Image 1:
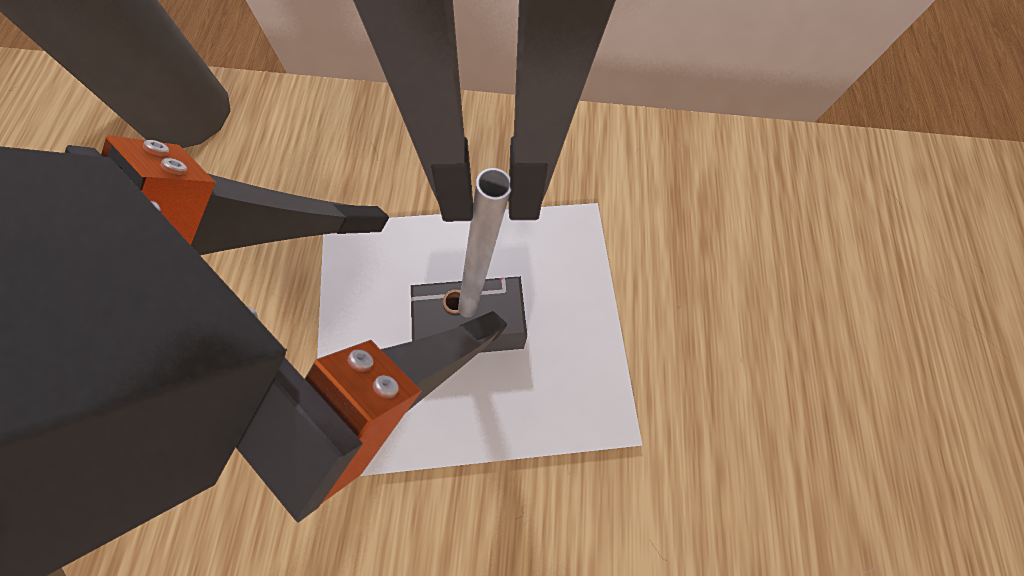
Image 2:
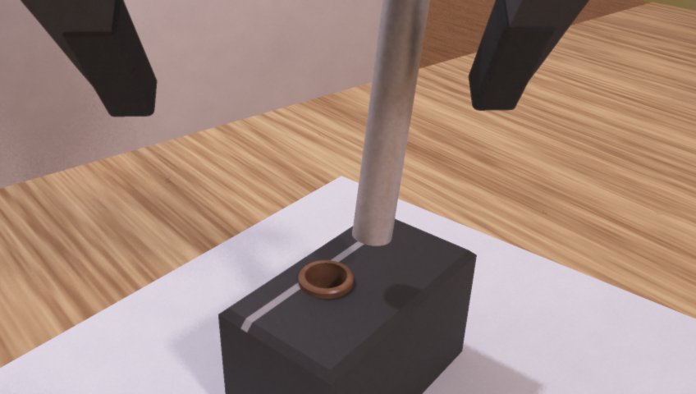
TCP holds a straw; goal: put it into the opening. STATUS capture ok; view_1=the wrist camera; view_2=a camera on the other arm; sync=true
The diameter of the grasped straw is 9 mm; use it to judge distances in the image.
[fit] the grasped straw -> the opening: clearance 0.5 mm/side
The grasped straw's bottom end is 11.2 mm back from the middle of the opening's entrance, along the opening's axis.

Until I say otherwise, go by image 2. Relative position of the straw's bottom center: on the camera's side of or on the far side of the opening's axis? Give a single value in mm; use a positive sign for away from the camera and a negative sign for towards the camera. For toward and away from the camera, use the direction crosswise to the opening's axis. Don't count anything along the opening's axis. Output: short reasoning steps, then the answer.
Image 2: bottom at [371, 235], opening at [326, 275]
Image 1: bottom at [467, 308], opening at [455, 300]
Let g be the gap along the axis, d the offset away from image 2's camera, and s the offset to the right in image 2
s ≈ 10.2 mm
In image 2 it looks 8.9 mm out along the axis: 0.8 g + 0.6 d - 0.02 s = 8.9
In image 1 it looks 4.7 mm across the axis (right is positive): 0.9 d + 0.43 s = 4.7
Solving: g = 11.1 mm, d = 0.3 mm
=> 0.3
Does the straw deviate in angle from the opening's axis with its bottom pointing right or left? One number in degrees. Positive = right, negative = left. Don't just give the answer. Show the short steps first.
Bottom at [371, 235]
30 mm back along its center line: [390, 108]
If it were straight, that would be at [378, 112]
The difference has a component of 12.1 px right
At about 4.89 px/mm, that's 12.1 / 4.89 = 2.5 mm
Its top leans asin(2.5 / 30) = 5° that way, so its bottom points left
=> -5
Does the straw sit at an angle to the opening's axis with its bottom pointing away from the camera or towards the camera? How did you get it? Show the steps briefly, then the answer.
Bottom at [371, 235]
30 mm back along its center line: [390, 108]
If it were straight, that would be at [378, 112]
The difference has a component of 4.8 px away from the camera
At about 1.89 px/mm, that's 4.8 / 1.89 = 2.5 mm
Its top leans asin(2.5 / 30) = 5° that way, so its bottom points towards the camera
=> towards
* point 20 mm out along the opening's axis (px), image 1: [451, 288]
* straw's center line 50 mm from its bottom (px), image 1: [475, 272]
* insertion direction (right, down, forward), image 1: [-0.04, 0.34, 0.94]
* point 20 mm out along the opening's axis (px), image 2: [327, 201]
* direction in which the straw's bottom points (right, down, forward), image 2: [-0.11, 0.90, 0.42]
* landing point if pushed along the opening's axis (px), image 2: [369, 275]
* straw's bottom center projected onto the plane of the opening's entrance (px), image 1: [468, 314]
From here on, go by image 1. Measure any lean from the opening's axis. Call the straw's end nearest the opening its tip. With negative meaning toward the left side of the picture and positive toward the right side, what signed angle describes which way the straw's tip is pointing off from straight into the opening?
-6°
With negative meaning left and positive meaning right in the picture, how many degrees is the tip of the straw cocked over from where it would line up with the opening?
-6°
